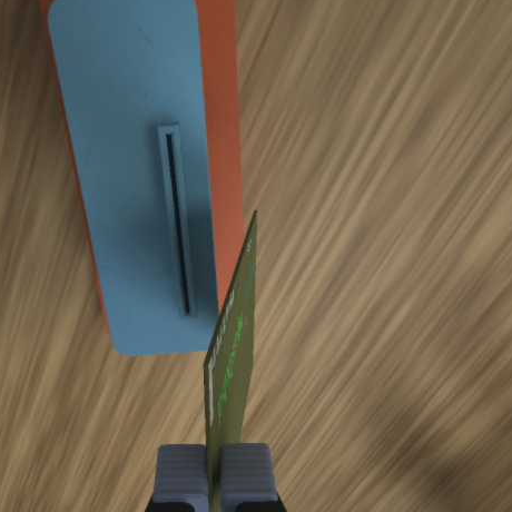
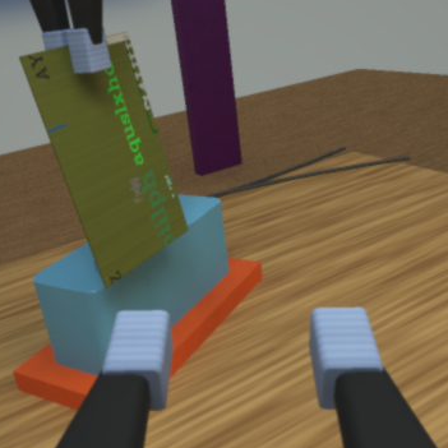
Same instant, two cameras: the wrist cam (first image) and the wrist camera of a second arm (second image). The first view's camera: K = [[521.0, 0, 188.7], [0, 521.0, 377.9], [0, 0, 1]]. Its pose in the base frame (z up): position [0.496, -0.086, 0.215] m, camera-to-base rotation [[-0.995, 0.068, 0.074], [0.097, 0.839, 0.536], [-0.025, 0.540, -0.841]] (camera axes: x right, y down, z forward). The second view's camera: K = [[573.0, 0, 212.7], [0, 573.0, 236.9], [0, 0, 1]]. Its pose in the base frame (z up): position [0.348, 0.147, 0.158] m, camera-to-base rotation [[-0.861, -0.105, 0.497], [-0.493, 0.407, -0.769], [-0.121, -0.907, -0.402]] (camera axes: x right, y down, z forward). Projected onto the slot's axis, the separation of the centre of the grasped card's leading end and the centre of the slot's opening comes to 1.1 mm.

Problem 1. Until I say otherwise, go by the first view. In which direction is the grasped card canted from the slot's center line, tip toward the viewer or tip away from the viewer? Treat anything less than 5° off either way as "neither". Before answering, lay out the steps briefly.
Tip at (253, 295)
50 mm back along its center line: (233, 381)
If it were straight, that would be at (270, 379)
The difference has a component of 1.2 px away from the viewer
At about 3.48 px/mm, that's 1.2 / 3.48 = 0.3 mm
Its back end leans asin(0.3 / 50) = 0° that way
Answer: neither
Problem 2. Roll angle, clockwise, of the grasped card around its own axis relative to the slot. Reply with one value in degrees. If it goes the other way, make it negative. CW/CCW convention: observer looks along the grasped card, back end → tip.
3
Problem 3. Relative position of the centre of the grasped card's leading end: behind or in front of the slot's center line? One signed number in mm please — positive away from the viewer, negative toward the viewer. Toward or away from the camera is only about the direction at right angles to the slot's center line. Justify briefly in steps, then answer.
The first view: tip at (253, 295), slot at (179, 232)
The second view: tip at (150, 256), slot at (140, 232)
Let g be the gap along the axis, d the offset away from the first view's camera, and s the offset to the right in the first view
s ≈ 22.1 mm
In the first view it looks 15.6 mm out along the axis: 0.3 g + 0.93 d - 0.22 s = 15.6
In the second view it looks -10.6 mm out along the axis: 0.93 g - 0.28 d - 0.25 s = -10.6
Solving: g = 1.1 mm, d = 21.7 mm
Answer: 21.7
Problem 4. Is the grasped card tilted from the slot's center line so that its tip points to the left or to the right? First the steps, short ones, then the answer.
Tip at (253, 295)
50 mm back along its center line: (233, 381)
If it were straight, that would be at (270, 379)
The difference has a component of 35.9 px to the left
At about 4.17 px/mm, that's 35.9 / 4.17 = 8.6 mm
Its back end leans asin(8.6 / 50) = 10° that way, so its tip points to the right
Answer: right
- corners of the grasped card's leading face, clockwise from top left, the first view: (254, 214), (257, 214), (253, 363), (250, 362)
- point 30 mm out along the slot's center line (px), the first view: (174, 268)
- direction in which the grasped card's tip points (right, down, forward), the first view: [0.20, -0.55, 0.81]
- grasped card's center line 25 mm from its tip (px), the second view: (131, 199)
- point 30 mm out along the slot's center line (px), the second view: (128, 169)
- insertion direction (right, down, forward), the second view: [0.12, 0.91, 0.40]
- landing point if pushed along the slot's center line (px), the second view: (150, 259)
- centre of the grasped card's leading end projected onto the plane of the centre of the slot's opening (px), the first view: (253, 293)
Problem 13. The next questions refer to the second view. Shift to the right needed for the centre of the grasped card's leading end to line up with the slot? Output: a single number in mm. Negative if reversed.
-2.4
